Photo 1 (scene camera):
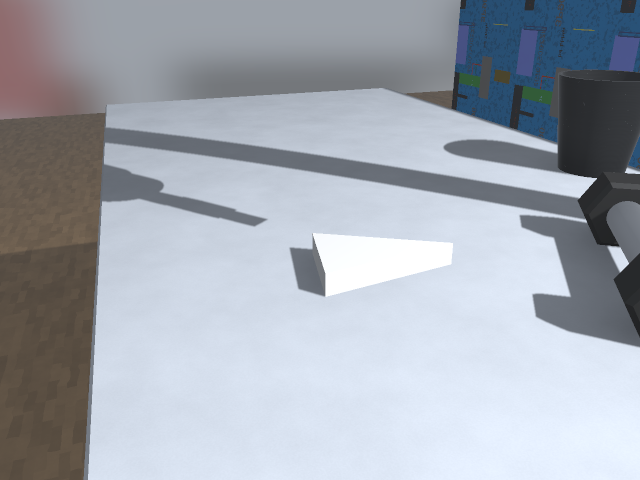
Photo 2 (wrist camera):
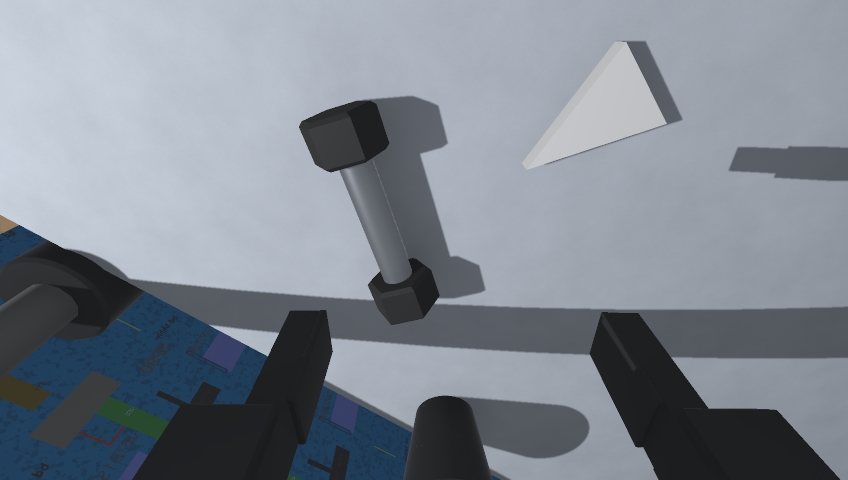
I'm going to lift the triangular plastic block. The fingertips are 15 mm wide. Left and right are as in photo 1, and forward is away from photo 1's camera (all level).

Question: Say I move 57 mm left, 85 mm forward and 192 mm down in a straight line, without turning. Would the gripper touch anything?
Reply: No
